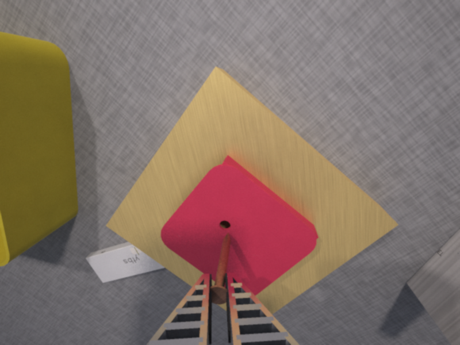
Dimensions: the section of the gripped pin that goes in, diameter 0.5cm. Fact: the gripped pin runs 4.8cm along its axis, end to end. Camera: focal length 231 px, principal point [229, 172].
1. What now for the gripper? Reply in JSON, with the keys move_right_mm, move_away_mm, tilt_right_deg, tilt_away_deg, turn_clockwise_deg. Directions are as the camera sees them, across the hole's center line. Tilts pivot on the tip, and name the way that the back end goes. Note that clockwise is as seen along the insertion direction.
{"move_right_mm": -3.3, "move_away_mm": -4.4, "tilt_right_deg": -2, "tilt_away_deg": 0, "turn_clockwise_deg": 0}

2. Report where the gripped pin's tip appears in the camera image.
[228, 233]

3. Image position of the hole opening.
[224, 225]

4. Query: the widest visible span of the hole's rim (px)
11 px

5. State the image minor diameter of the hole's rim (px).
9 px

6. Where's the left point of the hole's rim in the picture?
[219, 223]

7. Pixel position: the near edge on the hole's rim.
[226, 220]

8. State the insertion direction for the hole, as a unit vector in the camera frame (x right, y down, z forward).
[0.13, -0.35, 0.93]

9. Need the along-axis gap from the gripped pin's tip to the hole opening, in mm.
1.1 mm

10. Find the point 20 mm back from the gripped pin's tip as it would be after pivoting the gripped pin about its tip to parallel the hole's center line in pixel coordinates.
[223, 253]

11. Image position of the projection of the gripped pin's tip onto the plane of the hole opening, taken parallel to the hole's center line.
[228, 232]

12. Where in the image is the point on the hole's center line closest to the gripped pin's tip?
[224, 226]
